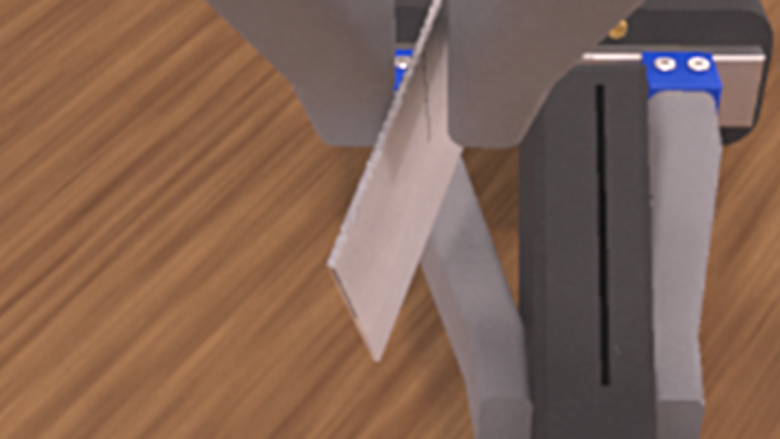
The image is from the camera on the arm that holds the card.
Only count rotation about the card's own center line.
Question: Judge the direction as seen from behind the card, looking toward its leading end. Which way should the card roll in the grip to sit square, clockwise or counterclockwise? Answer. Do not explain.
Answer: Counterclockwise
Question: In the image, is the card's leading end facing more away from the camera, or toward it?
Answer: Away
